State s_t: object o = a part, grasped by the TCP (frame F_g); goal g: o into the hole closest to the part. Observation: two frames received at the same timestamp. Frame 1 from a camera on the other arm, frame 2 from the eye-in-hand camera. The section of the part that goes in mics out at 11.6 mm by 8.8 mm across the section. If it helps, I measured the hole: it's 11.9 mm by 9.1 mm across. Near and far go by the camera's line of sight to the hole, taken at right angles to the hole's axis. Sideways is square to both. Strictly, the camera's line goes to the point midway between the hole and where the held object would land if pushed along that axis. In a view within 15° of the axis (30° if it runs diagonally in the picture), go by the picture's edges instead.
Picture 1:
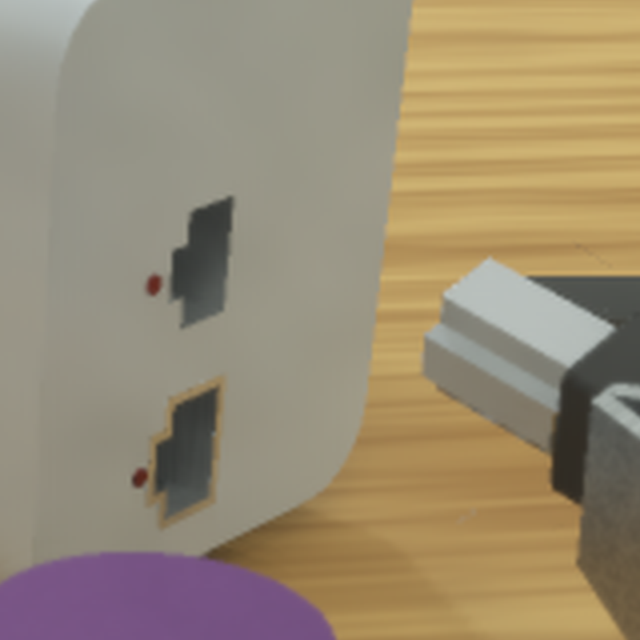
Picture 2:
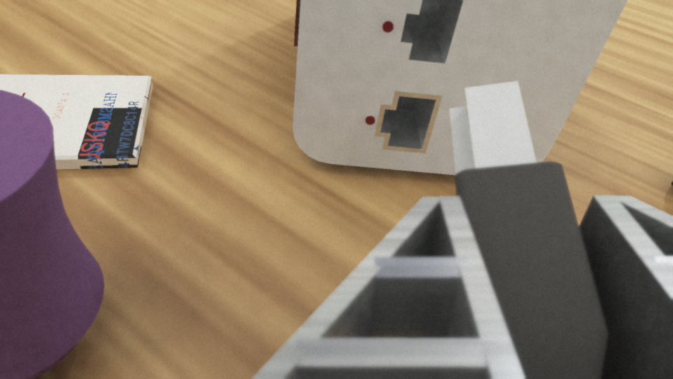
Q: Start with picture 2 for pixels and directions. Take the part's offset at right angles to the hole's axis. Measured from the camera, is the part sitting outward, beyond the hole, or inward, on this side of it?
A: Outward

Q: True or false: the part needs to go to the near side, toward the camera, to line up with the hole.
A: True

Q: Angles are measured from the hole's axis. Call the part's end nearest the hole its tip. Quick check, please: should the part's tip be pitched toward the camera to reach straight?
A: No

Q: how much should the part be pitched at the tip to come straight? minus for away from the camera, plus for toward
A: -7.0°

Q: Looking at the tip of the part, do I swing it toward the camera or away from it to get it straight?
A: Away

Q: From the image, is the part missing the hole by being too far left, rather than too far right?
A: No

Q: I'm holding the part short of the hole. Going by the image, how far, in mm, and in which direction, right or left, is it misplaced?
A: 3.6 mm, right

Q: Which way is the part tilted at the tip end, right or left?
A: Right

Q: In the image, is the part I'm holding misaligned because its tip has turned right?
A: Yes

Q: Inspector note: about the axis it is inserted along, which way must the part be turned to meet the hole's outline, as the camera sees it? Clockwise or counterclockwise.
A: clockwise

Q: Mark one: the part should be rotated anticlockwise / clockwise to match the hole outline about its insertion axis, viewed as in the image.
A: clockwise

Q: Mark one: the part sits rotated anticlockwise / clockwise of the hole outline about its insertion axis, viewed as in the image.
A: anticlockwise
